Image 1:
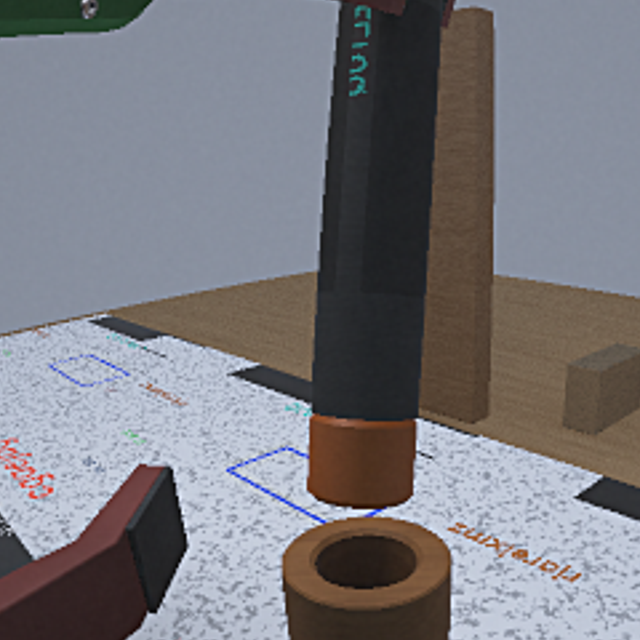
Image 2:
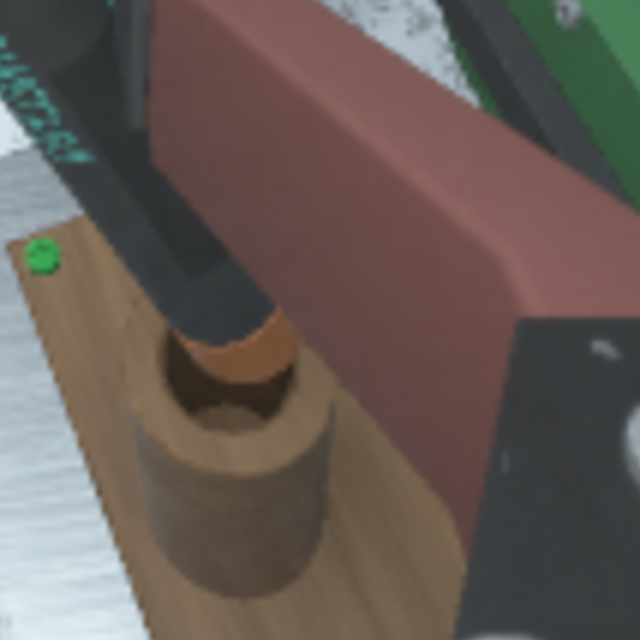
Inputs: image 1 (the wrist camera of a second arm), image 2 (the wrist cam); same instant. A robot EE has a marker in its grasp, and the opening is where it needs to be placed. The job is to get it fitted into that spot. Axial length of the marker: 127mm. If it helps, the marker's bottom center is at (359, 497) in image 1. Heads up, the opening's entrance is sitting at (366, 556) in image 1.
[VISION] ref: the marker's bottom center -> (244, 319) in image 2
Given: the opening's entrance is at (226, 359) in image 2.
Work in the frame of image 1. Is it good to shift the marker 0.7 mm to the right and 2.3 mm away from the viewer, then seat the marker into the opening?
Not yet. Swing the marker's top 5.0 deg to the left and 13.6 deg toward the viewer, pivoting on its bottom. Then make that move, and push it straight in.
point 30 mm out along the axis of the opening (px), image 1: (360, 378)
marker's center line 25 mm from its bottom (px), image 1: (369, 329)
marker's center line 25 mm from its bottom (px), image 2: (186, 231)
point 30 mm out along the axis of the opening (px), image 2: (222, 256)
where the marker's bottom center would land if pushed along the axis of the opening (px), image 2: (245, 357)
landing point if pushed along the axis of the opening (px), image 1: (362, 564)
